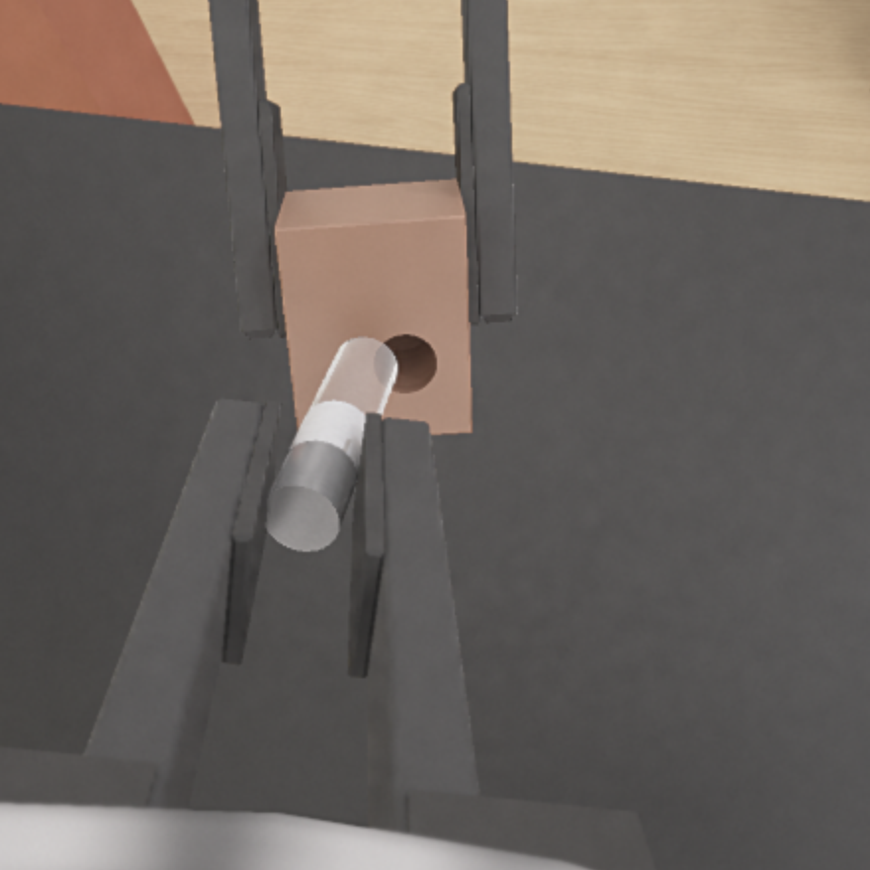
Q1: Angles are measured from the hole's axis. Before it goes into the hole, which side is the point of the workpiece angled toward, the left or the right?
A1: It's angled toward the right.
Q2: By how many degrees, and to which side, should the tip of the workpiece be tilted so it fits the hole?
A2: 11° to the left
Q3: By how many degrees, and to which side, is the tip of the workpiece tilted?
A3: 11° to the right
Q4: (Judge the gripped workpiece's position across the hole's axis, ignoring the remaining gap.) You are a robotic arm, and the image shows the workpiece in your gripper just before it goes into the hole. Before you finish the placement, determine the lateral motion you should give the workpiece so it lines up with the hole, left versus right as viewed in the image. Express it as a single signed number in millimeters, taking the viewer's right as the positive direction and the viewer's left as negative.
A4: +6.4 mm
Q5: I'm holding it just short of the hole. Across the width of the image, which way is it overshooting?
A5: To the left.
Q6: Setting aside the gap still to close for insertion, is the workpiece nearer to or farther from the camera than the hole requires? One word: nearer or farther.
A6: nearer
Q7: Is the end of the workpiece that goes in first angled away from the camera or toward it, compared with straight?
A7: toward
